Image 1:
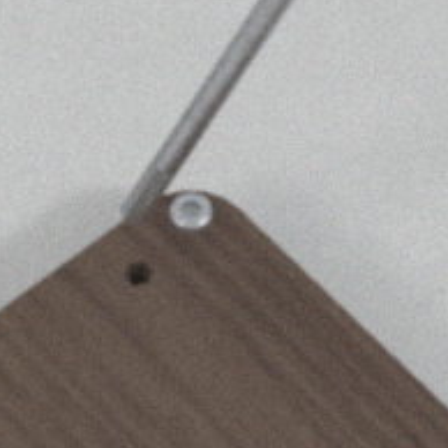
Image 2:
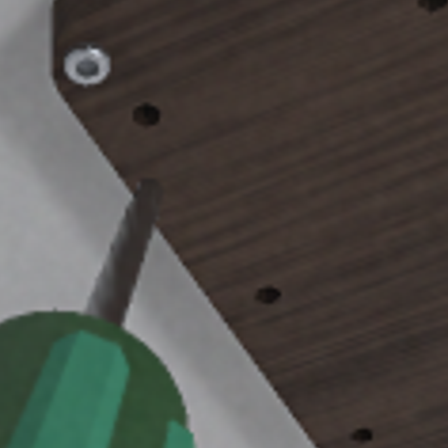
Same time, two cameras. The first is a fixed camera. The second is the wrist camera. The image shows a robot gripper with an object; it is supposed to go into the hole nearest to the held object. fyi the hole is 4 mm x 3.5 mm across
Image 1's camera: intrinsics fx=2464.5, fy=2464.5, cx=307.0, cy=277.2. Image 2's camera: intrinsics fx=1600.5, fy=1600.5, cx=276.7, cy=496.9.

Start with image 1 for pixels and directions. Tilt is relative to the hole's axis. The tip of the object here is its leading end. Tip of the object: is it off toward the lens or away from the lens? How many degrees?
Toward the lens, 10°

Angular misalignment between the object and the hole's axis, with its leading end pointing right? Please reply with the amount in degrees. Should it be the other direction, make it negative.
-31

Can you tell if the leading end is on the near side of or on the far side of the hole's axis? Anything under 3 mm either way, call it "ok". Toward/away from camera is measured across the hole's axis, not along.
ok
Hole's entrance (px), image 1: x=138, y=273
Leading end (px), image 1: x=131, y=216
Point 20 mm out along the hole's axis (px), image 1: x=127, y=188
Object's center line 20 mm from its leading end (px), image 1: x=203, y=108
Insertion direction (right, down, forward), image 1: [0.01, 0.52, 0.85]
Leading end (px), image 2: x=149, y=191
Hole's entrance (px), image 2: x=146, y=115
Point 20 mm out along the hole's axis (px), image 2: x=152, y=231
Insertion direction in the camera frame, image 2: [-0.08, -0.81, 0.58]
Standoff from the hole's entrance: 13.4 mm
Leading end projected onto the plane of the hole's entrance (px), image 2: x=146, y=115
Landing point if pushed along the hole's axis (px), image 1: x=138, y=273
